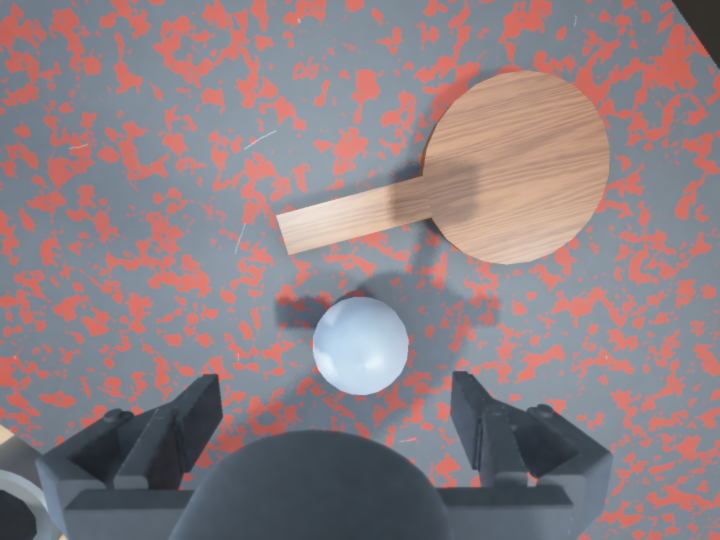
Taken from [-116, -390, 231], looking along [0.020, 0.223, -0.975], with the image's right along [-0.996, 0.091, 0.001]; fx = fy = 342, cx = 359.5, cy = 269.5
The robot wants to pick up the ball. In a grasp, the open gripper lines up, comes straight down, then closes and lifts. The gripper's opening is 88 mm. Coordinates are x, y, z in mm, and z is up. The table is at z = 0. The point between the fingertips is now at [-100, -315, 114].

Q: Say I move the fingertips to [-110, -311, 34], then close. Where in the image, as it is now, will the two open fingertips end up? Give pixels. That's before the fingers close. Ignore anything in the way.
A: [289, 324] and [433, 322]

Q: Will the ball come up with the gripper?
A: Yes
